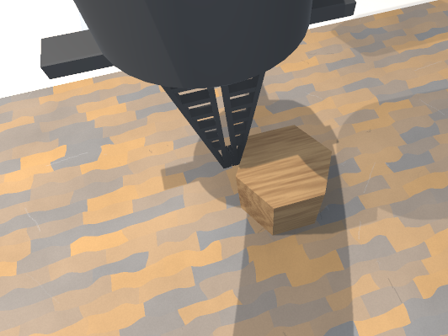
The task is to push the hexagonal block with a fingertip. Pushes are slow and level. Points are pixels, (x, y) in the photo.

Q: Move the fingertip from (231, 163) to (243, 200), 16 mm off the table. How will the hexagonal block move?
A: It slides, and turns counterclockwise by about 20° (seen from above).
